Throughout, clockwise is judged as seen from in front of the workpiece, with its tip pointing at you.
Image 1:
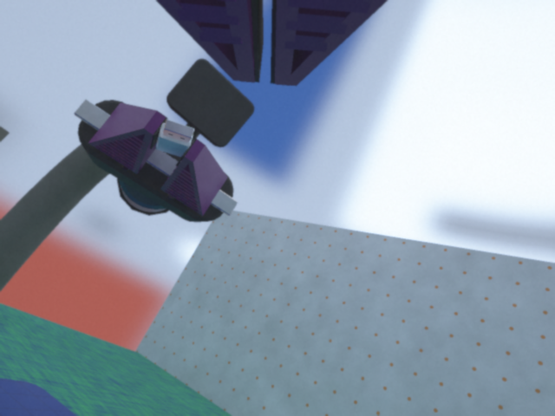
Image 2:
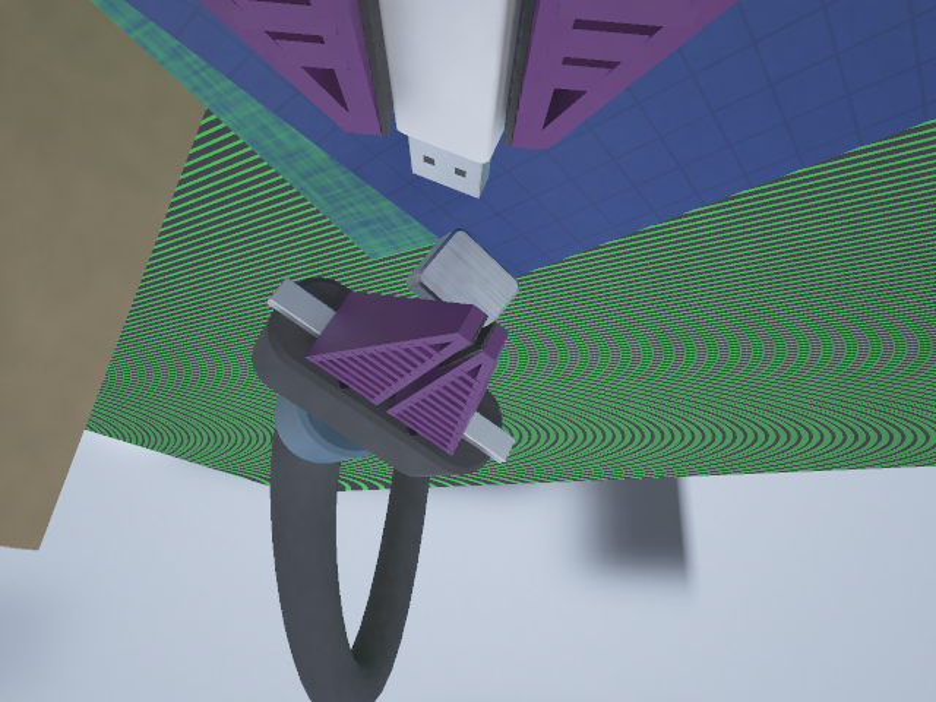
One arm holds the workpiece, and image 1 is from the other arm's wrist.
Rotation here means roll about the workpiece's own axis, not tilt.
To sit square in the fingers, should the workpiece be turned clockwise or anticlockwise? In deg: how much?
Clockwise, 18.4°
